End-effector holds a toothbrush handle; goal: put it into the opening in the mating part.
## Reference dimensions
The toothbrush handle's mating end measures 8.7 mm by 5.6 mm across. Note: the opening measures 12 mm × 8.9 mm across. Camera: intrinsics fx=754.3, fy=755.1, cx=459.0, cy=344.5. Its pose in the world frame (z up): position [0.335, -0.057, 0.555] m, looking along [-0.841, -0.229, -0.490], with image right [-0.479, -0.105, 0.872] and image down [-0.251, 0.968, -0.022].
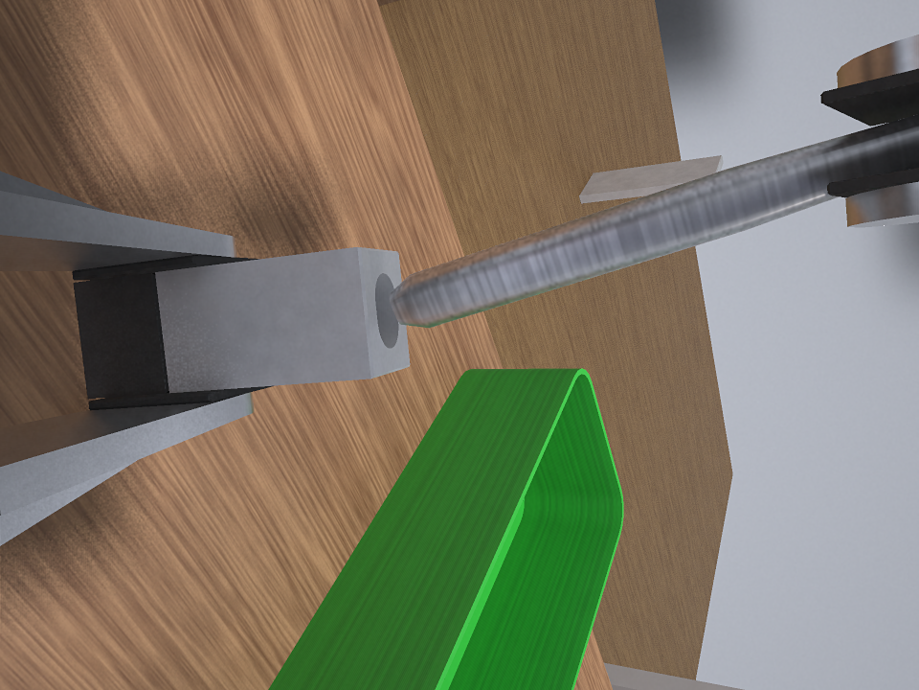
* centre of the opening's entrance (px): (387, 310)
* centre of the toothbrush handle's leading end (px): (396, 308)
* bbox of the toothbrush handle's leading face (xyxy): [389, 292, 403, 324]
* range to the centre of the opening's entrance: 12.1 cm
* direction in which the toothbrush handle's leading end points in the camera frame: [-0.92, 0.27, 0.28]
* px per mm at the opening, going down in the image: 6.3
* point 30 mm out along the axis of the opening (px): (575, 292)
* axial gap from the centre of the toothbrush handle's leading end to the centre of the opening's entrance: 0.0031 m
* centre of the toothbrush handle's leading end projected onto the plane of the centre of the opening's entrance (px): (378, 310)
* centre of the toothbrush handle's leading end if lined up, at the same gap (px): (405, 309)
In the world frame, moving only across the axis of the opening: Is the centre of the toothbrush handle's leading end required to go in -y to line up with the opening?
yes
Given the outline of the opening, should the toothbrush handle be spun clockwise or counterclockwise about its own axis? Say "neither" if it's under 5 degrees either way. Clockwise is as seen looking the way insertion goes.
clockwise
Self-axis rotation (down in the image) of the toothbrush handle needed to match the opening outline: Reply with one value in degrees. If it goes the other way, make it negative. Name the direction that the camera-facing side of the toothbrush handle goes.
-20
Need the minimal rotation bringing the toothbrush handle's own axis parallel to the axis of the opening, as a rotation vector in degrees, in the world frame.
[-11, -3, -3]
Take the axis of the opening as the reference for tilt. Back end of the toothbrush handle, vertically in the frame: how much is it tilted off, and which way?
11°, up
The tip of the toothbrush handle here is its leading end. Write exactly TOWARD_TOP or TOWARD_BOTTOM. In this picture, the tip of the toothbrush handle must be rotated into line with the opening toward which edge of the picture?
TOWARD_TOP
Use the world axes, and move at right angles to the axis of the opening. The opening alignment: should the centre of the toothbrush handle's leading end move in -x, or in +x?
-x
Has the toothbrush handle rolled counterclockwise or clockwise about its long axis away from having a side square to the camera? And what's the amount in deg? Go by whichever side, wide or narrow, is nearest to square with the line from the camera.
counterclockwise, 16 degrees
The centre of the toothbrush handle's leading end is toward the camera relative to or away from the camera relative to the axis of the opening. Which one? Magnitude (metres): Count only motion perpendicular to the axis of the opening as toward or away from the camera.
toward, 0.0038 m
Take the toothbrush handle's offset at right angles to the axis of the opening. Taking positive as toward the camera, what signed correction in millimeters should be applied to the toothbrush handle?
-3.8 mm
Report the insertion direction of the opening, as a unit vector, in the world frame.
[0.20, 0.11, -0.97]
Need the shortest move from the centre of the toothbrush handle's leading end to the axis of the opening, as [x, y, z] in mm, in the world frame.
[-3.6, -1.1, -0.9]
